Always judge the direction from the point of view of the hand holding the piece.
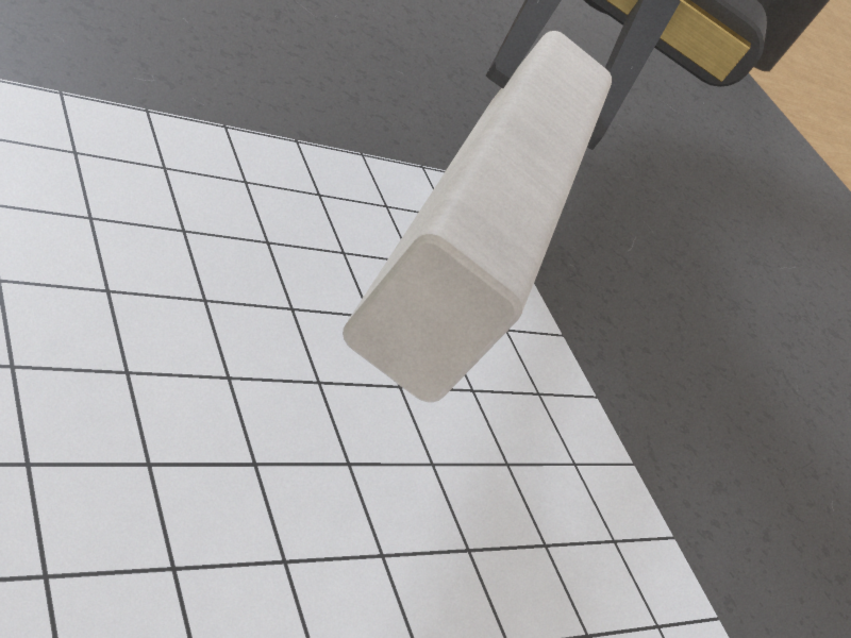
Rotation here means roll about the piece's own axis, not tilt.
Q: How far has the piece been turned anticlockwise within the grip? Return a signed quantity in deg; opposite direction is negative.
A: +4

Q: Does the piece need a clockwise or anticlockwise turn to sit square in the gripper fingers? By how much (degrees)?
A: clockwise, 4°
